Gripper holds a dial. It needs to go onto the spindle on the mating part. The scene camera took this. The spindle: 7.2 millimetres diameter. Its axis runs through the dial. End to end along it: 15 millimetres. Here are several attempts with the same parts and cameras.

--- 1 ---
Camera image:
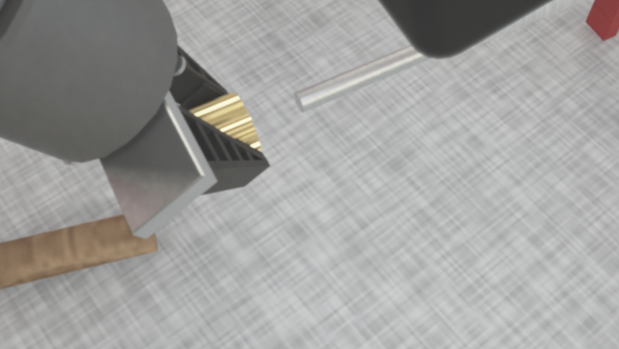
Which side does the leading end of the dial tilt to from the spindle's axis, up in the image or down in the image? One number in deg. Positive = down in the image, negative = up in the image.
0.0

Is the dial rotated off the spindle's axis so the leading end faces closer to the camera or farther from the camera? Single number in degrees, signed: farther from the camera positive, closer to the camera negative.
0.0

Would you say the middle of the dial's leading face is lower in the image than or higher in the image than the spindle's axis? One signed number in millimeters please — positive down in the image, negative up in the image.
0

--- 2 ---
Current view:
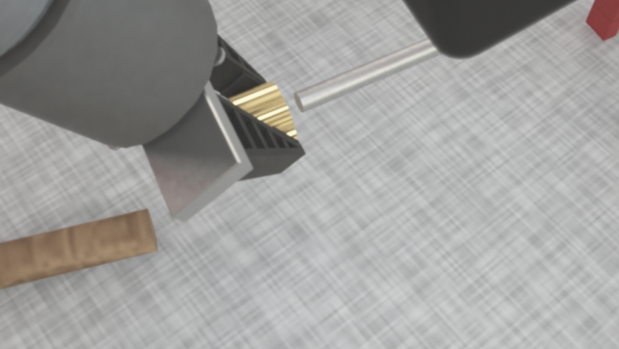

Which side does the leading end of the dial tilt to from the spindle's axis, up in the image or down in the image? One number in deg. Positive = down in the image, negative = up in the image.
0.8

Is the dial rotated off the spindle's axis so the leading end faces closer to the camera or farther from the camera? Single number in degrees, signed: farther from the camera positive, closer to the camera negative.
-3.2

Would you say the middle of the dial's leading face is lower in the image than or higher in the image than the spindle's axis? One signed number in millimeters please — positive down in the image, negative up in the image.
1

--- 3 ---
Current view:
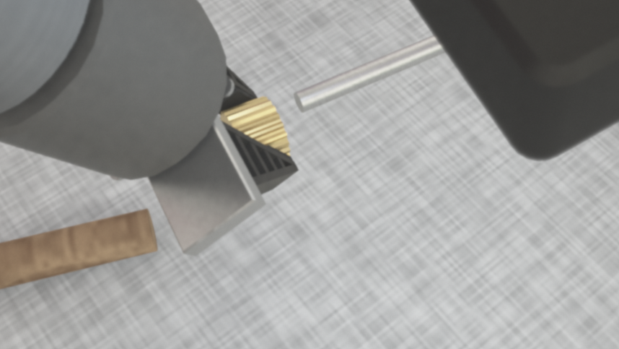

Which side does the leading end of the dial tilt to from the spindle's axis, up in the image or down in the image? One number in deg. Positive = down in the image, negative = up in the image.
1.6

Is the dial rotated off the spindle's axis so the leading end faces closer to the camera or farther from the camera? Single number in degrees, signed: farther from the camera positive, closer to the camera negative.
1.9

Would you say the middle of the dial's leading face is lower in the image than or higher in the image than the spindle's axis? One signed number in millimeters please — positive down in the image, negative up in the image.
5

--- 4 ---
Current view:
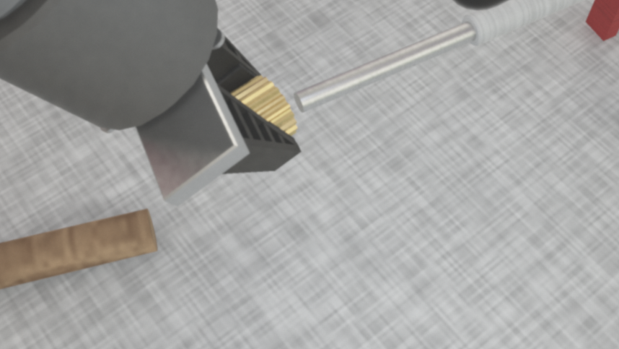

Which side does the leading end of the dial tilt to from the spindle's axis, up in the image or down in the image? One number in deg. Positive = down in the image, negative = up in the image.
-9.7

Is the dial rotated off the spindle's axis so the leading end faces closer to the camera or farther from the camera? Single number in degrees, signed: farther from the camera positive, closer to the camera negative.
5.6

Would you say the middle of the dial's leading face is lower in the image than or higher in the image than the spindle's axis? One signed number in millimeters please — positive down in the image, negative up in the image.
-2

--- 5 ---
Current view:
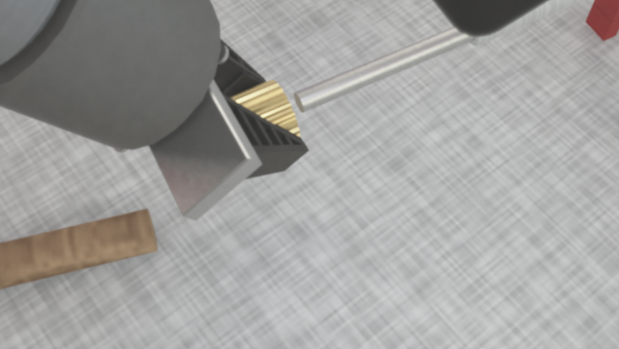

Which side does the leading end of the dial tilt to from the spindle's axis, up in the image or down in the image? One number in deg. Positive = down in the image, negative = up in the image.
-0.5

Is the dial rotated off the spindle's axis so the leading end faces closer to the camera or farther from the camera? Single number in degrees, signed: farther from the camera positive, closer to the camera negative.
-0.4

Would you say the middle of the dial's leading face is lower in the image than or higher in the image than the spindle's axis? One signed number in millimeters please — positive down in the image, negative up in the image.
1

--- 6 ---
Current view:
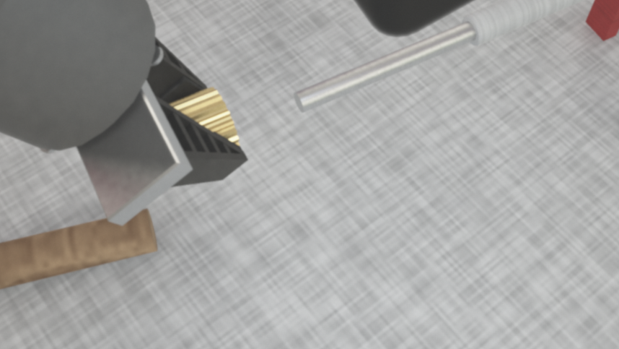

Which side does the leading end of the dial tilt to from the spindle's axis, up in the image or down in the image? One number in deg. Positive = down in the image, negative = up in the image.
0.2

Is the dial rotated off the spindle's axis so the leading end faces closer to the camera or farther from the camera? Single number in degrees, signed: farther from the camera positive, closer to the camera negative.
1.5

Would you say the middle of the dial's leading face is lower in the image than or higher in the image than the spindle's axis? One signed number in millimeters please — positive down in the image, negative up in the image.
-4

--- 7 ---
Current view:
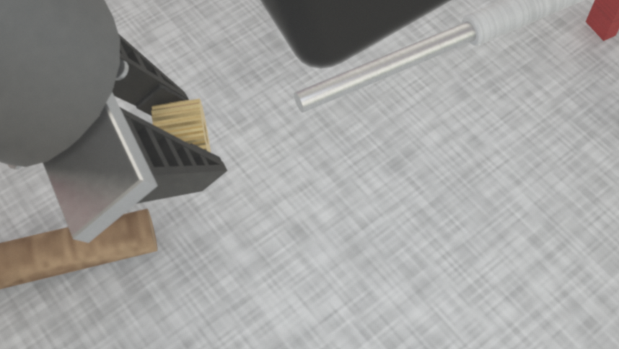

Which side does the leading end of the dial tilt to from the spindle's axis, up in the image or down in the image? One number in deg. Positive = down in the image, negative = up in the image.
13.5

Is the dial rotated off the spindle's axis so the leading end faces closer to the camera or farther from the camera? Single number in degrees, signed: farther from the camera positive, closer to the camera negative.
-11.1

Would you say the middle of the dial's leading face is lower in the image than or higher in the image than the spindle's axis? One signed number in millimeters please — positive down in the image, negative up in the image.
-2

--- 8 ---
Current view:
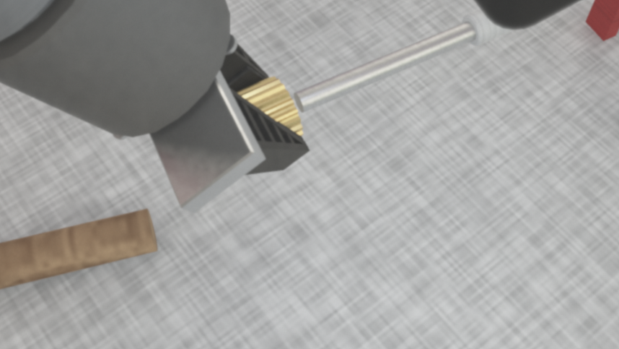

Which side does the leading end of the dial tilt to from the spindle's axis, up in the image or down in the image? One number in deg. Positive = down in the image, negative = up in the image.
-1.9

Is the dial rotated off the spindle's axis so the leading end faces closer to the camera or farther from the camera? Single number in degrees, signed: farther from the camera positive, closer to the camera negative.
1.4

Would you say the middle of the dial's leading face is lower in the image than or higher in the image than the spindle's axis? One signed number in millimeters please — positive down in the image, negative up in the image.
0
